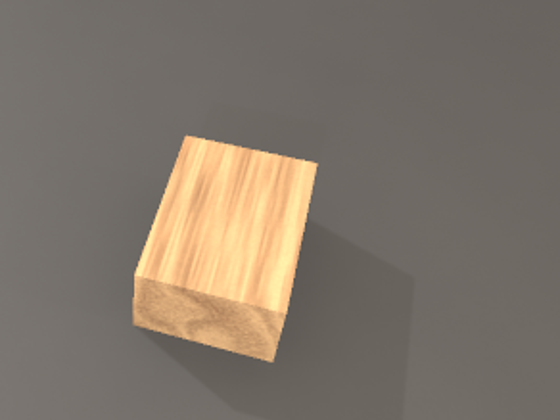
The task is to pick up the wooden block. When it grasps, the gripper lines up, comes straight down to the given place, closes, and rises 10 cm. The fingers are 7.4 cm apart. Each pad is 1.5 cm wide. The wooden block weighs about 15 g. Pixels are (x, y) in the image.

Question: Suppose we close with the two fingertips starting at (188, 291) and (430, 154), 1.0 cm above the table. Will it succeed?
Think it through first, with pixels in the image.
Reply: Way in: a finger hits the wooden block at (207, 287).
Answer: No.
